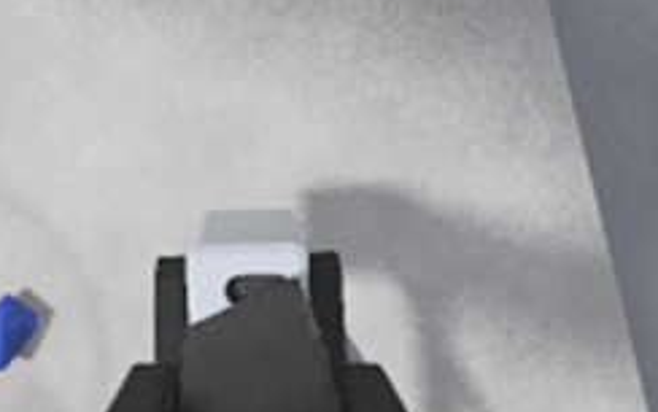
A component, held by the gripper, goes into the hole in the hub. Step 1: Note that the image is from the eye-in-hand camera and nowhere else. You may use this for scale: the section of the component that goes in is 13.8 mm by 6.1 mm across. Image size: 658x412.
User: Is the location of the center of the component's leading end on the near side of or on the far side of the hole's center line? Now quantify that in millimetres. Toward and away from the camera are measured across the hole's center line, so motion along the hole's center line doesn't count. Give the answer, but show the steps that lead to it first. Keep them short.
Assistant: Tip at x=247, y=311, hole at x=258, y=290
Gap along the axis ≈ 14.5 mm
Pushed straight in, it lands at x=247, y=293
Its miss has a component of 3.2 px to the far side
Scale that way ≈ 4.26 px/mm
Offset = 3.2 / 4.26 = 0.8 mm
Answer: far side, 0.8 mm
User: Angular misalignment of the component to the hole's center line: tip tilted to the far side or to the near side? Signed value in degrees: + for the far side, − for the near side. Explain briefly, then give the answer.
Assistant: If it were straight, the component would be seen about 16° from end-on
It's seen about 17° from end-on
Its rear end leans 17 - 16 = 1° to the far side, so its tip points to the near side
Answer: -1
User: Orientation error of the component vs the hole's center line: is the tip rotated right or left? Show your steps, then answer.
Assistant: Tip at x=247, y=311
50 mm back along its center line: x=255, y=400
If it were straight, that would be at x=246, y=399
The difference has a component of 9.0 px right
At about 6.23 px/mm, that's 9.0 / 6.23 = 1.4 mm
Its rear end leans asin(1.4 / 50) = 2° that way, so its tip points left
Answer: left
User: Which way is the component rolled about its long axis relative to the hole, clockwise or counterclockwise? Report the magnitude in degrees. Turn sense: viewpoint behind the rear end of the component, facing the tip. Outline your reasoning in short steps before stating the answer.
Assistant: Across its tip, its midline runs from x=220, y=324 to x=275, y=298
Matched to the hole, that would run from x=217, y=312 to x=278, y=310
So it's rolled about 24° counterclockwise
Answer: counterclockwise, 24°
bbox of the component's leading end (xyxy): [218, 291, 276, 332]
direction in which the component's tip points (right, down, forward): [-0.03, -0.28, 0.96]
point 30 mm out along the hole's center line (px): x=259, y=330
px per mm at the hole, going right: 4.4
